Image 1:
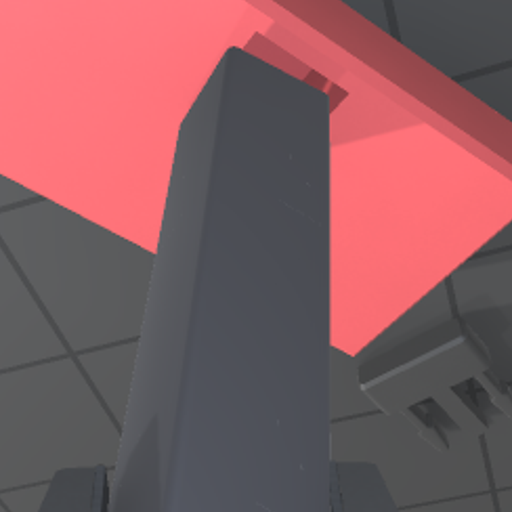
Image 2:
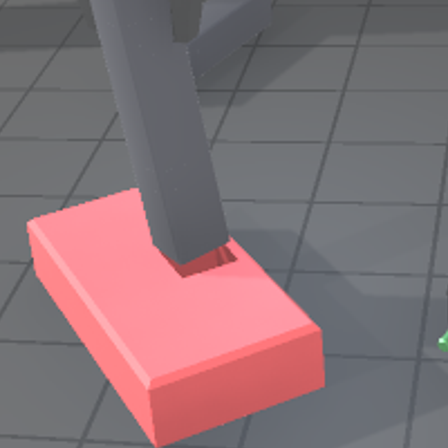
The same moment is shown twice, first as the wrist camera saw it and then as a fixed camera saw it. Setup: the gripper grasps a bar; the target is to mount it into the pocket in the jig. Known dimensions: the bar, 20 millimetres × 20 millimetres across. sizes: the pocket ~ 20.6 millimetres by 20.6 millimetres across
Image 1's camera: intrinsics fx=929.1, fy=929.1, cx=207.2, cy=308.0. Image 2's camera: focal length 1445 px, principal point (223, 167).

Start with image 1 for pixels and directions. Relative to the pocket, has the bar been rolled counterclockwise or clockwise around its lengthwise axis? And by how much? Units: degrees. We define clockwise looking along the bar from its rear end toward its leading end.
7 deg counterclockwise
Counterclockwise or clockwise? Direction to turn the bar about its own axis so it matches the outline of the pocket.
clockwise
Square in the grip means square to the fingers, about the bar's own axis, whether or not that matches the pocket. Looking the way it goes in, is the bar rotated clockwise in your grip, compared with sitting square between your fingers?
Yes
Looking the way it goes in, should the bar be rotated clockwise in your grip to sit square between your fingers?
No
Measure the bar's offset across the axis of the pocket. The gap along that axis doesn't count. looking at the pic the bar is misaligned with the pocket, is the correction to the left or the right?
to the right
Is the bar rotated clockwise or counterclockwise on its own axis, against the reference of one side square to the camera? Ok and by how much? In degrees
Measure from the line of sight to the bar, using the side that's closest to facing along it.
25 deg clockwise
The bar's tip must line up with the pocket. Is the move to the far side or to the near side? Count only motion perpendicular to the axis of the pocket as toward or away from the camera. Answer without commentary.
far side
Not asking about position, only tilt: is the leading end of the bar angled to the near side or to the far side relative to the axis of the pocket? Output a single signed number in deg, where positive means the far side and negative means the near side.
-2
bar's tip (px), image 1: (253, 113)
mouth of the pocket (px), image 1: (267, 105)
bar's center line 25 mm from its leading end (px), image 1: (244, 206)
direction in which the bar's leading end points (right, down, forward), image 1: [0.09, -0.72, 0.69]
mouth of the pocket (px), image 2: (198, 255)
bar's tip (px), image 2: (191, 242)
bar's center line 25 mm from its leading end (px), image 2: (175, 177)
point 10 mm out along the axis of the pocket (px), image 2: (195, 229)
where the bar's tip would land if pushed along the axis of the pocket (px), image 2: (192, 252)
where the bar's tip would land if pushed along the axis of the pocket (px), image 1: (252, 102)
